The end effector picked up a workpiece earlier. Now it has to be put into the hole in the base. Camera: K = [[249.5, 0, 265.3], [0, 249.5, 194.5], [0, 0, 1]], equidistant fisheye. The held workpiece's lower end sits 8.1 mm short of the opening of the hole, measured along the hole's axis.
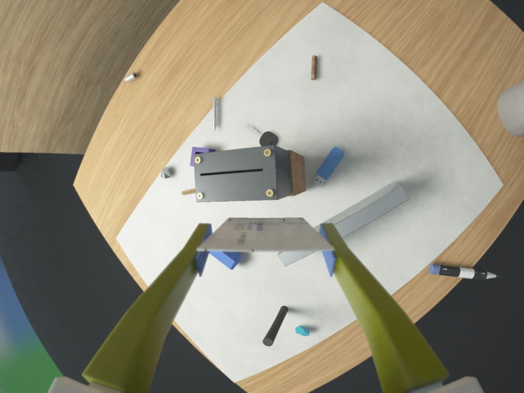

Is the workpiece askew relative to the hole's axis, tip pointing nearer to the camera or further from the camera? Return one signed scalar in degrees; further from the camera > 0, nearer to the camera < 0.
17
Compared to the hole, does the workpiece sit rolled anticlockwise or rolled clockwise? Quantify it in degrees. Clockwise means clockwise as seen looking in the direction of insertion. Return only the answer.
3° clockwise
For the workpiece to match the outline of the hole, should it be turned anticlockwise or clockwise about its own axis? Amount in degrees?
3° anticlockwise
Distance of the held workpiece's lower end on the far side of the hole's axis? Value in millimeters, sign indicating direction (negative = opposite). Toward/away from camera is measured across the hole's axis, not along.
-25.0
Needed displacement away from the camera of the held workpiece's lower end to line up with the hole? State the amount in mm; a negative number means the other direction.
25.0
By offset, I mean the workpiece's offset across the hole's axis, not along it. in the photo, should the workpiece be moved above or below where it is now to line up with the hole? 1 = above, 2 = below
1
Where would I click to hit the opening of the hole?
[229, 172]
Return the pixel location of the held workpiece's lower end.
[265, 218]
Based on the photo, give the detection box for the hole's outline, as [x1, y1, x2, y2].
[200, 168, 262, 175]
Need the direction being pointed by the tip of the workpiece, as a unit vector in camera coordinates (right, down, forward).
[0.00, -0.05, 1.00]
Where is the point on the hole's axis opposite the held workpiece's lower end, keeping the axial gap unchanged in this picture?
[225, 172]
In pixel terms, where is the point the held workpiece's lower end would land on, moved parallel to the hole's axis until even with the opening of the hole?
[269, 216]
